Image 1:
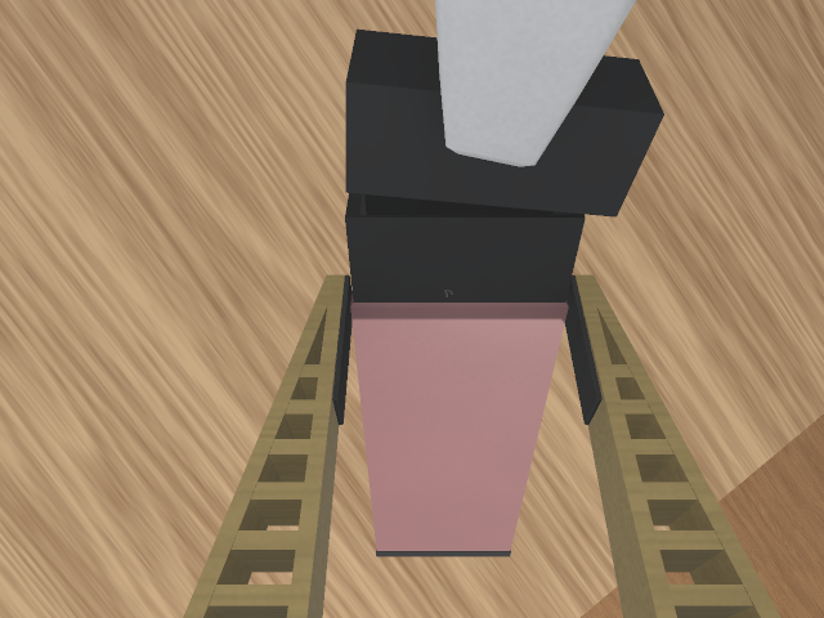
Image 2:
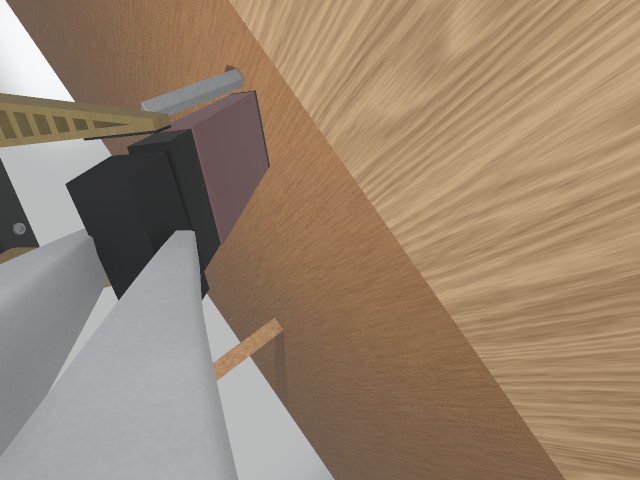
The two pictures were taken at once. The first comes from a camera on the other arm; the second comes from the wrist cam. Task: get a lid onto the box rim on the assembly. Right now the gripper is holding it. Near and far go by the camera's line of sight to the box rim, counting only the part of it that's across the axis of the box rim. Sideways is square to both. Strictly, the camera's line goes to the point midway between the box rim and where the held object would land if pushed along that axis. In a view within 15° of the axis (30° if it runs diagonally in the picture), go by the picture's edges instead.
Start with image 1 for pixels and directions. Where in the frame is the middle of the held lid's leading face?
(480, 176)
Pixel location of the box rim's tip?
(463, 198)
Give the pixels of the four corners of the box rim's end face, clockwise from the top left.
(350, 180), (571, 180), (585, 217), (344, 217)
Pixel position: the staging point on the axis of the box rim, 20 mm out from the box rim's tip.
(470, 79)
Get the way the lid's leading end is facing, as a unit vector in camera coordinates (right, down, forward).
[-0.10, 0.64, 0.76]
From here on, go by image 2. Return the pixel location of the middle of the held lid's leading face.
(164, 226)
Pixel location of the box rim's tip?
(168, 212)
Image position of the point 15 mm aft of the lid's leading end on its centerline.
(136, 256)
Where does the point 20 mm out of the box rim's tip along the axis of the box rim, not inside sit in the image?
(137, 242)
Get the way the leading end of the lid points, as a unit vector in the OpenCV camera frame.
[0.15, -0.51, 0.85]
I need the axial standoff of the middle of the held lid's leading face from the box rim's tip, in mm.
4 mm
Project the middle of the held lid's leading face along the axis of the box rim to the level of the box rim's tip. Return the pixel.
(170, 220)
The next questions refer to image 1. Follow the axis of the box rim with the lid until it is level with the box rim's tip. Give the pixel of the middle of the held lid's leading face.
(478, 198)
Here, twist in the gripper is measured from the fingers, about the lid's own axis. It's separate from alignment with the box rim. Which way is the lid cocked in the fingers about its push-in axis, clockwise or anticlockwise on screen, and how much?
anticlockwise, 10°
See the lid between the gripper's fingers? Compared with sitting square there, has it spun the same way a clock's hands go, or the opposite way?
It has spun the opposite way to a clock's hands, by 10°.
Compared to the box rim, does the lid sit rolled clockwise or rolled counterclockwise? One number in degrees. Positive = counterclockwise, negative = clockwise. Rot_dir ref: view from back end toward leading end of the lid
-1
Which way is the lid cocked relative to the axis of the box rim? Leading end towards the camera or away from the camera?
Away
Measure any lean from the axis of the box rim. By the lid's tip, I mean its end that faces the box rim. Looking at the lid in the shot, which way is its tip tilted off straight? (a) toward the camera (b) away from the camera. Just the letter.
b
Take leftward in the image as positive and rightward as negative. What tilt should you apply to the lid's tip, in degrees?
-6°
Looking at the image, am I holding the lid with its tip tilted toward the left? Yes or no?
Yes
